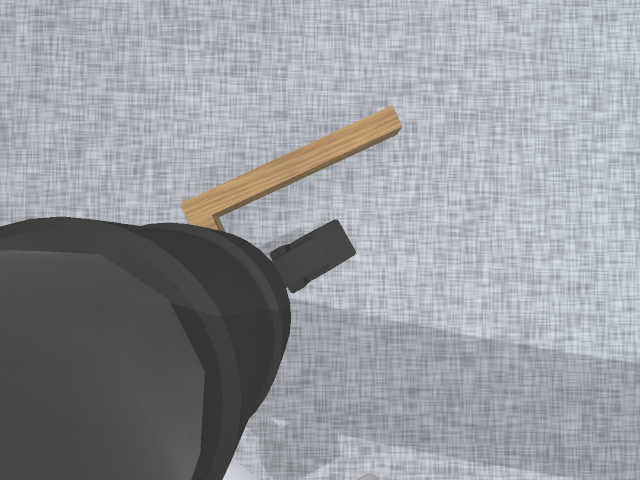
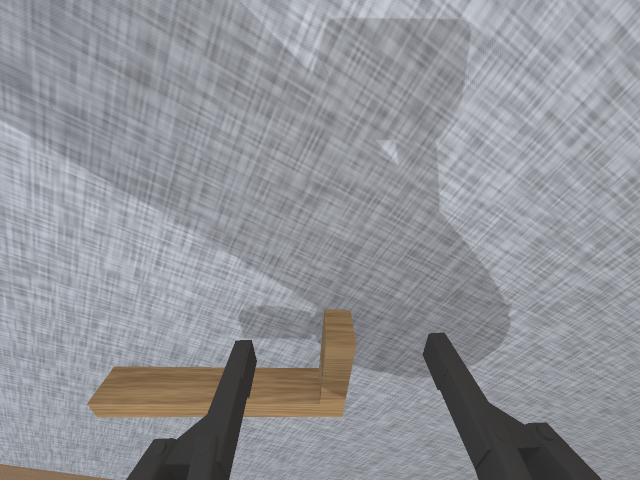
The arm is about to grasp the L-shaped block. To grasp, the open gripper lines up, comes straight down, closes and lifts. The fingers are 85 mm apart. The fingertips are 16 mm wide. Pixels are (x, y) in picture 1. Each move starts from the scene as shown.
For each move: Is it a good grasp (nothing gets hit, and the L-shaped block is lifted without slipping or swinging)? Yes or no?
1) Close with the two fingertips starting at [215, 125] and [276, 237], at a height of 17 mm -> Yes
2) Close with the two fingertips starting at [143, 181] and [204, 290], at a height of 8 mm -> No
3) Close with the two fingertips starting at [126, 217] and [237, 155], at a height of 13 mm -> No
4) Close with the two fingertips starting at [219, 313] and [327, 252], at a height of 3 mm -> Yes
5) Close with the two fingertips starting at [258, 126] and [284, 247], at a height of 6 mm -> Yes
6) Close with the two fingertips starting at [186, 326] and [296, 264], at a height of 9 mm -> Yes
